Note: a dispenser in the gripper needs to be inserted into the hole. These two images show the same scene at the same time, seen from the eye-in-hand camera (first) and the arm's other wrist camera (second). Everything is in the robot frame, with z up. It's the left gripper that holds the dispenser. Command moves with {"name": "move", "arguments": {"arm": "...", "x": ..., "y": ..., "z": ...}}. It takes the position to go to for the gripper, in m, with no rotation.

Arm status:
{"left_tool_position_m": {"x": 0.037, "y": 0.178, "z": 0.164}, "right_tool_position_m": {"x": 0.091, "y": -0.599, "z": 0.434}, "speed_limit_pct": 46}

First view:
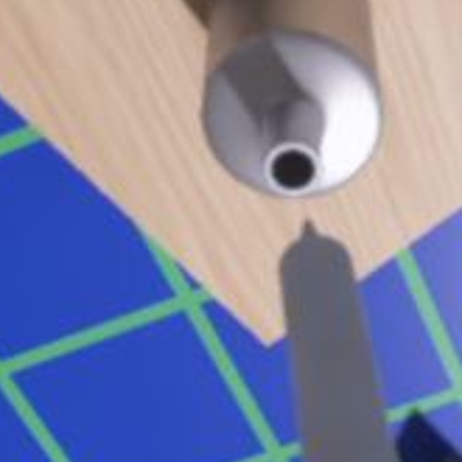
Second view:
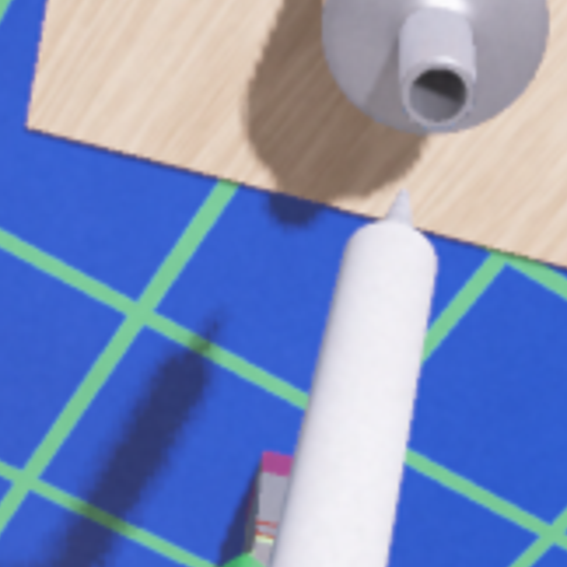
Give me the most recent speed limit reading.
46%
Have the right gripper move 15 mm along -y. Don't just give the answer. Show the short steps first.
Now at {"x": 0.091, "y": -0.599, "z": 0.434}
Move by {"x": 0.000, "y": -0.015, "z": 0.000}
x: 0.091 + 0.000 = 0.091
y: -0.599 - 0.015 = -0.614
z: 0.434 + 0.000 = 0.434
So: {"name": "move", "arguments": {"arm": "right", "x": 0.091, "y": -0.614, "z": 0.434}}
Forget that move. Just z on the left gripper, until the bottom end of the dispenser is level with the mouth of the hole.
{"name": "move", "arguments": {"arm": "left", "x": 0.037, "y": 0.178, "z": 0.139}}
